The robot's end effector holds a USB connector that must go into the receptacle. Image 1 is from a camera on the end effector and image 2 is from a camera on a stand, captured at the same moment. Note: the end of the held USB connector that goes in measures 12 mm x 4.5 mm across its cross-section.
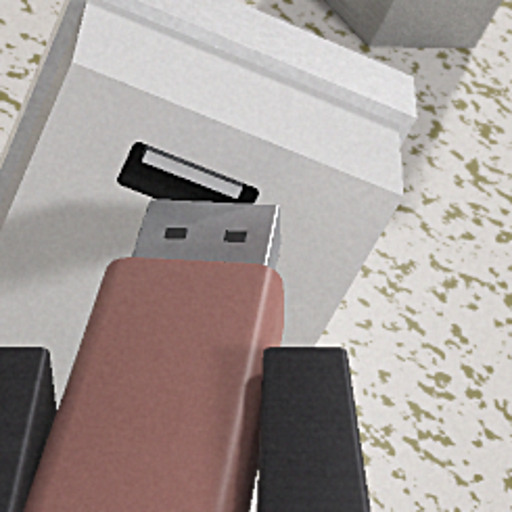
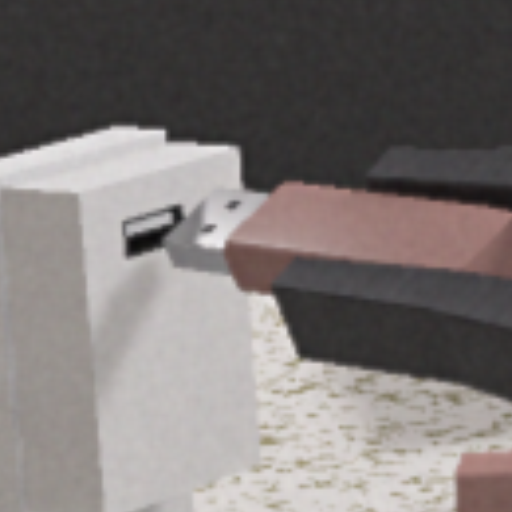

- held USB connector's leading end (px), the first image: [215, 221]
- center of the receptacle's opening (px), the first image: [188, 186]
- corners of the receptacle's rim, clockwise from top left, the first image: [135, 139], [261, 190], [239, 231], [114, 183]
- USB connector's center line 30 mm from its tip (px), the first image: [161, 430]
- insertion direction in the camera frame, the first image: [0.00, -0.62, 0.78]
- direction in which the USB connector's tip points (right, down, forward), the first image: [0.09, -0.61, 0.79]
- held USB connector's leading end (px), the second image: [194, 227]
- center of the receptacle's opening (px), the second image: [154, 231]
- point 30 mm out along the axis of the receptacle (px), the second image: [340, 244]
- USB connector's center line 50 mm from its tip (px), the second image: [491, 268]
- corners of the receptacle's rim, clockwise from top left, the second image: [121, 220], [183, 202], [186, 241], [124, 260]
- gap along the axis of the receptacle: 4 mm
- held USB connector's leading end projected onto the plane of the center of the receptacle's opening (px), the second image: [168, 225]
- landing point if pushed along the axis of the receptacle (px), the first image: [217, 196]
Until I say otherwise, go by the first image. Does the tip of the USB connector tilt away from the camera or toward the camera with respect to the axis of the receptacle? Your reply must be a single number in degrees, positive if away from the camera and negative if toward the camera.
0
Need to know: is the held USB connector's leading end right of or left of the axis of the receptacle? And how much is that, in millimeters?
right, 3 mm
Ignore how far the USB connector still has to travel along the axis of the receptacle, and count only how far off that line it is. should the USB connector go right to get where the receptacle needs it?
no
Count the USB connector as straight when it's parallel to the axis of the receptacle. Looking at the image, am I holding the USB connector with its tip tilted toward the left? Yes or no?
No
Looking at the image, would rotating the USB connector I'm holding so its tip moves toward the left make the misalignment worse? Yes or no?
No
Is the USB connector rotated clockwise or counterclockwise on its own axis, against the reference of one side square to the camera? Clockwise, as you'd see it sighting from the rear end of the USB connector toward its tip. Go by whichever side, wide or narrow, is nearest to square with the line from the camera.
counterclockwise
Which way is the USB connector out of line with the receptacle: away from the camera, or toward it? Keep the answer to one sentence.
It is out of line away from the camera.
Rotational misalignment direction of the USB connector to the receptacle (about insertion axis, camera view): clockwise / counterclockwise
counterclockwise
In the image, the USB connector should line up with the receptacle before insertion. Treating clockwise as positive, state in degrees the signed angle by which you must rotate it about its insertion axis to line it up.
+25°
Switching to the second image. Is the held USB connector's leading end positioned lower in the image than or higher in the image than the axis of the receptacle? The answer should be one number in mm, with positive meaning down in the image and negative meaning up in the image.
-1
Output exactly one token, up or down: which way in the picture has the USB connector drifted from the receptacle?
up
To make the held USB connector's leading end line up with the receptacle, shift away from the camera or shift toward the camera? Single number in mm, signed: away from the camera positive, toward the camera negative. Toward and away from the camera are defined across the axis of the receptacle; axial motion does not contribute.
-3
